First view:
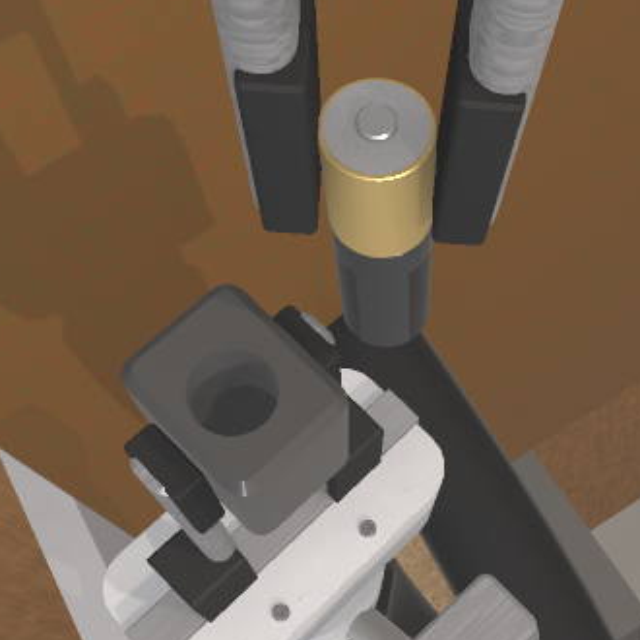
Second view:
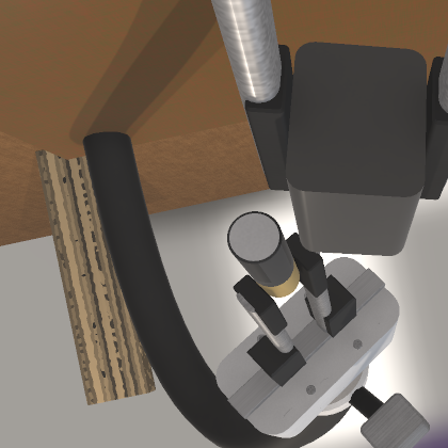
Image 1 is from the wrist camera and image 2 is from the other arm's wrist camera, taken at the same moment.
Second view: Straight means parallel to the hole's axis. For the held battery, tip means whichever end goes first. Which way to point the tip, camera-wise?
Away from the camera.
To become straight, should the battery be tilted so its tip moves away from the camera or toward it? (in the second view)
It should be tilted so its tip moves away from the camera.
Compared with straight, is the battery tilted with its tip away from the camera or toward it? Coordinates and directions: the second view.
It's tilted with its tip toward the camera.
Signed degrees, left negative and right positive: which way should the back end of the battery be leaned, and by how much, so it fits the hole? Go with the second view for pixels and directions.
-2°
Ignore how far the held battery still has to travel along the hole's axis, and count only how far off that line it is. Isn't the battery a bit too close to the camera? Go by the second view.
Yes
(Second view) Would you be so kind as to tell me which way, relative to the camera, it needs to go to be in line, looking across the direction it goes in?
Away from the camera
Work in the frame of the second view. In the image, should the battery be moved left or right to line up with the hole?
Right
